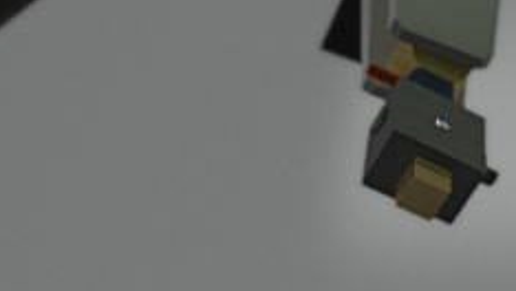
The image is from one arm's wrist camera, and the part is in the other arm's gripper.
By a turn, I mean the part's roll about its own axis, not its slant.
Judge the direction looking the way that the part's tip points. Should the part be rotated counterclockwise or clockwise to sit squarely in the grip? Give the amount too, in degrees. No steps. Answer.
clockwise, 6°
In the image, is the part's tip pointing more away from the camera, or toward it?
toward
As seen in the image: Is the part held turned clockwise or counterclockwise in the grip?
clockwise
